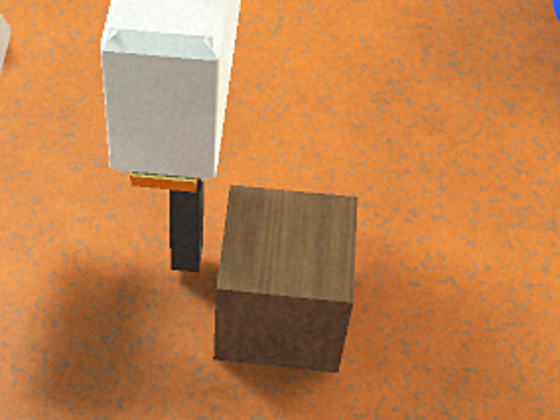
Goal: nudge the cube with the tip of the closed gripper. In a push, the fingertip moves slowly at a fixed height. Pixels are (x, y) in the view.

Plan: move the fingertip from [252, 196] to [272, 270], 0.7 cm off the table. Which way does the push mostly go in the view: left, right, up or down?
down

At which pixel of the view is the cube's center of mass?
[284, 279]

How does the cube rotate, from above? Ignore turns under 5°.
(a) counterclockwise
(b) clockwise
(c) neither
c
